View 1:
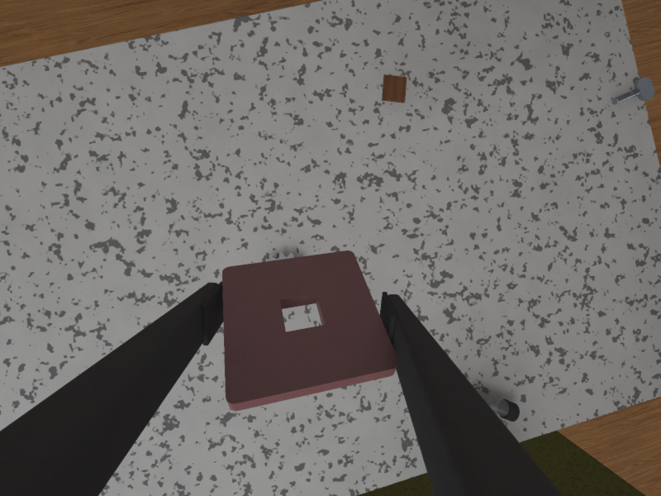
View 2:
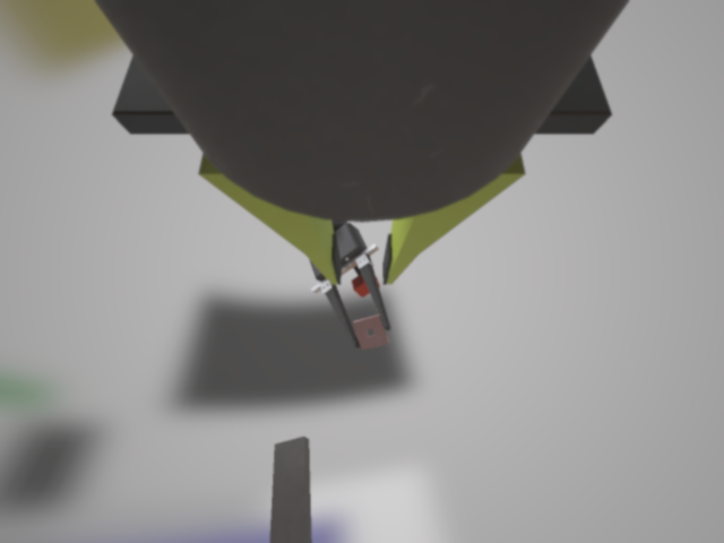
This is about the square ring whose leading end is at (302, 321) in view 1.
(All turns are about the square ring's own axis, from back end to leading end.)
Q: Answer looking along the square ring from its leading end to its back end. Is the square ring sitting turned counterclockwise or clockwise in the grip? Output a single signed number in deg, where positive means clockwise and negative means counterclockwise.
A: 16

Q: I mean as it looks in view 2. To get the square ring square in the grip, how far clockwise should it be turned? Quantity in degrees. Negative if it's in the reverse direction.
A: -16

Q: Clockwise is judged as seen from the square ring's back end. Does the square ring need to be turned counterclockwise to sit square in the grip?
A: no
